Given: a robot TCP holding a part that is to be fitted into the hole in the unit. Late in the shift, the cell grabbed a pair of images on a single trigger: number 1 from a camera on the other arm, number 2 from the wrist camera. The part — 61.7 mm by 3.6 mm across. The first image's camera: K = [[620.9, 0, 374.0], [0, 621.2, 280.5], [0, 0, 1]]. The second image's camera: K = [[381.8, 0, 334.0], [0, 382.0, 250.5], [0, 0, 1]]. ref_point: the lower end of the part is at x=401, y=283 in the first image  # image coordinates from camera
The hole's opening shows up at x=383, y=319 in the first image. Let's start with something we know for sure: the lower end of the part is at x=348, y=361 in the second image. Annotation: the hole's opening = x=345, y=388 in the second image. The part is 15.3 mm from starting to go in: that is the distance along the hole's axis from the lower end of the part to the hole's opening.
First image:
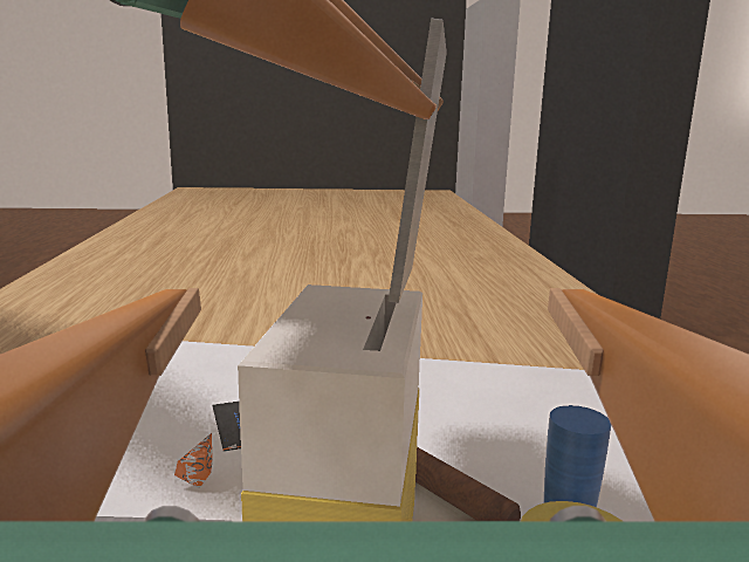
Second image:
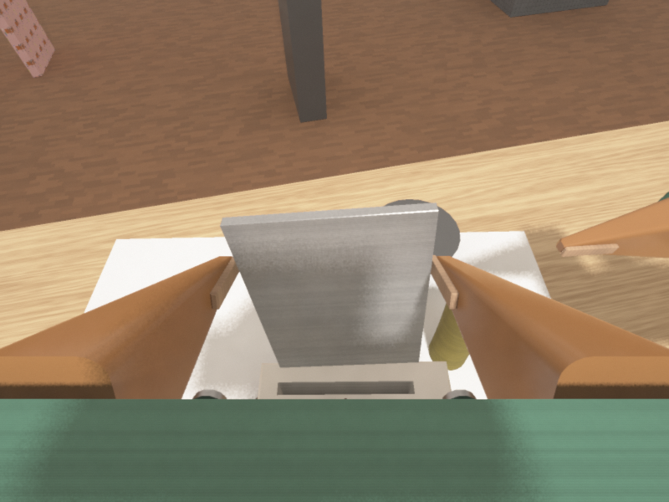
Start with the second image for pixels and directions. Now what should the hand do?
Tilt the part's top 4° right and 6° towards the camera, pivoting on its bottom. Shift the part 0.0015 m left and 0.0068 m towards the camera. Then guide it straight in.
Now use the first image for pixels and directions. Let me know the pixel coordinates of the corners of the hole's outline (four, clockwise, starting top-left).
x=385, y=294, x=398, y=295, x=380, y=351, x=362, y=349
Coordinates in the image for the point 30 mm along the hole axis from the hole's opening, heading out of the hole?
x=385, y=242
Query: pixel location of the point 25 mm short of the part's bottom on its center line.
x=411, y=217
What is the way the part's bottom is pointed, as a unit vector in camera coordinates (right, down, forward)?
[-0.14, 0.97, 0.22]
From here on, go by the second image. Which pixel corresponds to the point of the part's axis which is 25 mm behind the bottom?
x=344, y=331
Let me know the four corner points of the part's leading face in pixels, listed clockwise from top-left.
x=281, y=360, x=417, y=355, x=418, y=362, x=280, y=368
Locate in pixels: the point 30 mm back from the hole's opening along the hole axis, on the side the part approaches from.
x=345, y=364
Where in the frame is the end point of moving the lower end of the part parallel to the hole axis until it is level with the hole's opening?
x=348, y=373
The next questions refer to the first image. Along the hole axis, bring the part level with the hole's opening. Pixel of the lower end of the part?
x=400, y=321
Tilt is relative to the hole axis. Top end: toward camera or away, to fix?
toward
